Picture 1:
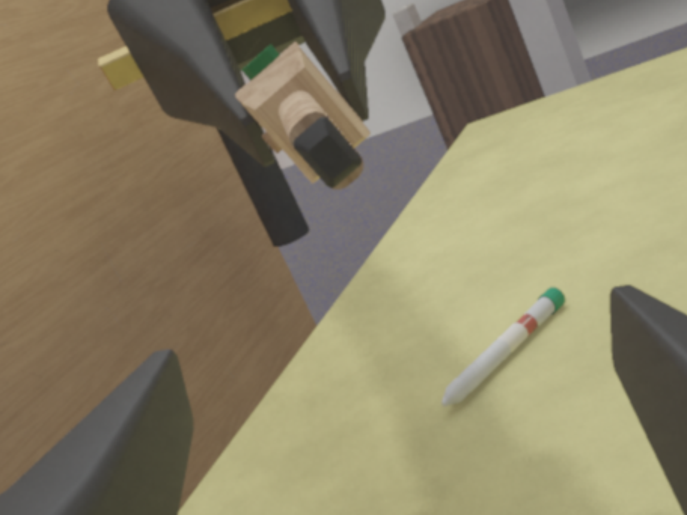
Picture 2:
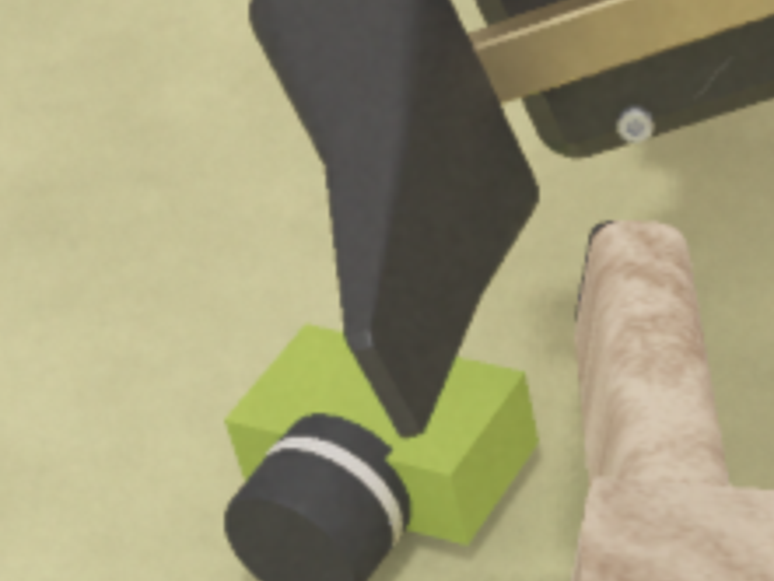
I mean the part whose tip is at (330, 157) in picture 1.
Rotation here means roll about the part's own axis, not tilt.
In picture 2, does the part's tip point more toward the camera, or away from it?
Away
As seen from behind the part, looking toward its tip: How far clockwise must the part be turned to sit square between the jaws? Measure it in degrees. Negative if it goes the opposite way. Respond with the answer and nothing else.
-16
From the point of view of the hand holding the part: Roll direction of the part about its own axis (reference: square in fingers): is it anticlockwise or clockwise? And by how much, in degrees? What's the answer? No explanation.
Clockwise, 16°
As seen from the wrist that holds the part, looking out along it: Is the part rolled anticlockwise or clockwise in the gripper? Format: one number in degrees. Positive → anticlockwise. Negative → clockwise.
-16
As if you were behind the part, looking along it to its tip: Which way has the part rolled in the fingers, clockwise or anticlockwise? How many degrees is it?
Clockwise, 16°
